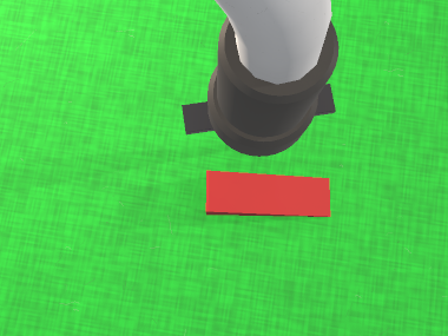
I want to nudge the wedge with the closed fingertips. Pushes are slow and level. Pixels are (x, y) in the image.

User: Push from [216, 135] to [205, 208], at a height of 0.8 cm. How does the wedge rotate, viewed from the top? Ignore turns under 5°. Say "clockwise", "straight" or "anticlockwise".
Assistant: anticlockwise
